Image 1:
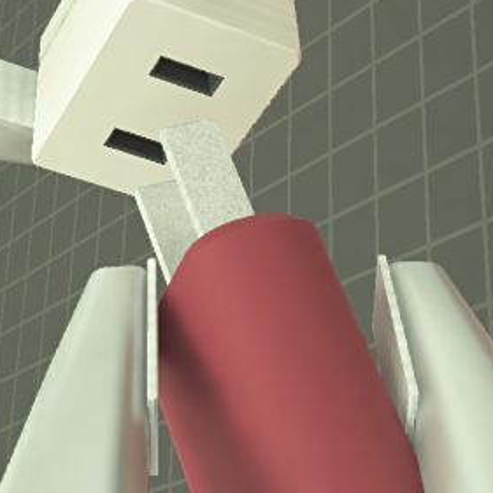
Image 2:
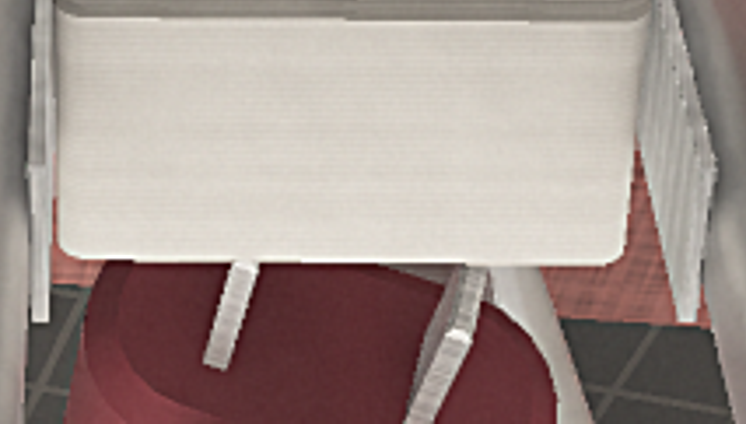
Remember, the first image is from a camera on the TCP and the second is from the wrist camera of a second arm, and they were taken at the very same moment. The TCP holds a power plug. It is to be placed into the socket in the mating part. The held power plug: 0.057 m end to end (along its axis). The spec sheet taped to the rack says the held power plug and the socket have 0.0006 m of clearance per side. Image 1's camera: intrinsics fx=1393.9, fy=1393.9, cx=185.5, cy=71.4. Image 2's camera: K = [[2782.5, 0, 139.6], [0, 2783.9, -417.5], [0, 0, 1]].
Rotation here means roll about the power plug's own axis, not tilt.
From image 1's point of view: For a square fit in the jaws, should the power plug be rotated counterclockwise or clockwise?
Counterclockwise
